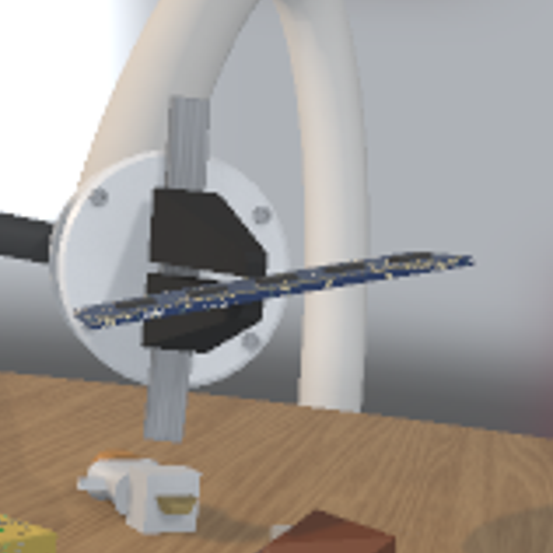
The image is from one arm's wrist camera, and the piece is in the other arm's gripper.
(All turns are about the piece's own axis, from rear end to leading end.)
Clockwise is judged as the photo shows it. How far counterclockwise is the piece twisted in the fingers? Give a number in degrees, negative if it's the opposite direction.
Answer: 15
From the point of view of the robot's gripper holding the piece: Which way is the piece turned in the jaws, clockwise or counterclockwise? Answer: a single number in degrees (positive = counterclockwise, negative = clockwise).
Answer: -15
